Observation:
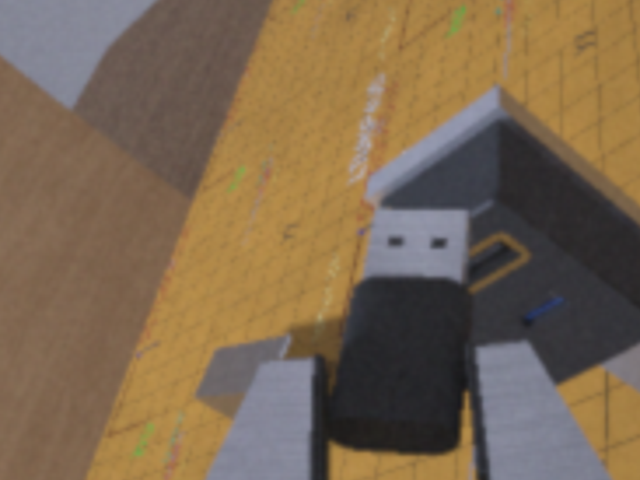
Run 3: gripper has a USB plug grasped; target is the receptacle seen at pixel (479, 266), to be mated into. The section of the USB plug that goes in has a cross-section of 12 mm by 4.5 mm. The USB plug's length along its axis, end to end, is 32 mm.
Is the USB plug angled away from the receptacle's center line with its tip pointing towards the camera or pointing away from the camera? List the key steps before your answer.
Tip at [422, 220]
30 mm back along its center line: [394, 422]
If it were straight, that would be at [404, 417]
The difference has a component of 5.9 px away from the camera
At about 4.9 px/mm, that's 5.9 / 4.9 = 1.2 mm
Its tail end leans asin(1.2 / 30) = 2° that way, so its tip points towards the camera
So: towards
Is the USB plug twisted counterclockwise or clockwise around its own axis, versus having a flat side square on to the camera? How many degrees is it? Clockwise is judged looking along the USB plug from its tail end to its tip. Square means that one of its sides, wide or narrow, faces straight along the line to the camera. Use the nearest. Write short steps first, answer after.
Across its tip, its midline runs from [376, 219] to [469, 221]
Square to the camera, that would run from [376, 214] to [469, 226]
So it's rolled about 8° counterclockwise
So: 8° counterclockwise
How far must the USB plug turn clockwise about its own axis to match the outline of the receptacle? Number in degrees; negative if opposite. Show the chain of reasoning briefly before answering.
Across its tip, its midline runs from [376, 219] to [469, 221]
Matched to the receptacle, that would run from [390, 239] to [457, 200]
So it's rolled about 41° clockwise
So: -41
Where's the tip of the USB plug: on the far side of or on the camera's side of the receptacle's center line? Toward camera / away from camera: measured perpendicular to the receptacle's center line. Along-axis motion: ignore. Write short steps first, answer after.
Tip at [422, 220], receptacle at [479, 266]
Gap along the axis ≈ 6.3 mm
Pushed straight in, it lands at [425, 187]
Its miss has a component of 77.7 px towards the camera
Scale that way ≈ 5.0 px/mm
Offset = 77.7 / 5.0 = 15.5 mm
So: camera's side
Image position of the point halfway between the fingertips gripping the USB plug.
[396, 365]
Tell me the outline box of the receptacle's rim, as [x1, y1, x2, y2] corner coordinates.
[435, 238, 523, 293]
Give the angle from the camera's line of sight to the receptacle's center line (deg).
48
